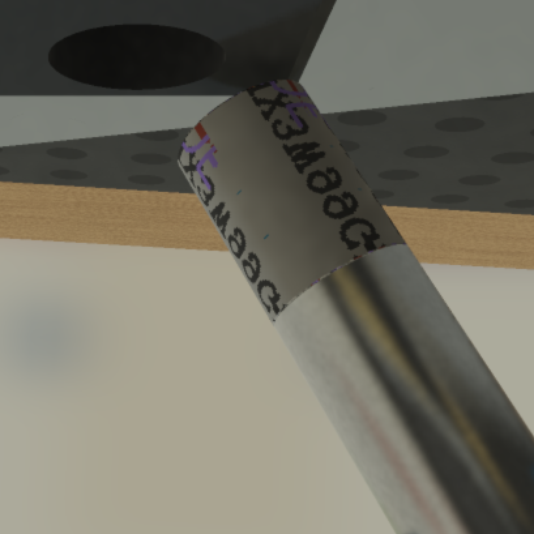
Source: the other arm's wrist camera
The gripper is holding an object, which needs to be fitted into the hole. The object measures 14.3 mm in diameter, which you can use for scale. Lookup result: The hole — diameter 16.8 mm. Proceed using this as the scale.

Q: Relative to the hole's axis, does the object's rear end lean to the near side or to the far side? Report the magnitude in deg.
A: Near side, 11.3°

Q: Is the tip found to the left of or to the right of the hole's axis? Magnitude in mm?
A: Right, 10 mm

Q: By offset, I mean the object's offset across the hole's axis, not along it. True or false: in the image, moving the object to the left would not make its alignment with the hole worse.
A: True

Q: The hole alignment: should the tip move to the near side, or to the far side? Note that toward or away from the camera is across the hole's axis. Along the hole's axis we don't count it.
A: Near side

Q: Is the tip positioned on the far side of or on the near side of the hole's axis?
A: Far side

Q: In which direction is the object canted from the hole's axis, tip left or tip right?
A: Left

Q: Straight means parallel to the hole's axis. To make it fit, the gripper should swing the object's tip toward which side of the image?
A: Right

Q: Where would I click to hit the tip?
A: [239, 125]

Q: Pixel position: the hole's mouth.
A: [137, 59]

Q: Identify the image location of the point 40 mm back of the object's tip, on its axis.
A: [466, 489]

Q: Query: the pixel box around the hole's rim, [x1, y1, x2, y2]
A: [48, 24, 225, 89]

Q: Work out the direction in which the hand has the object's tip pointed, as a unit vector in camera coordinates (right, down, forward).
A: [-0.46, -0.83, 0.32]

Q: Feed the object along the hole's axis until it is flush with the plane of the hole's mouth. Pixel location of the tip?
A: [238, 76]
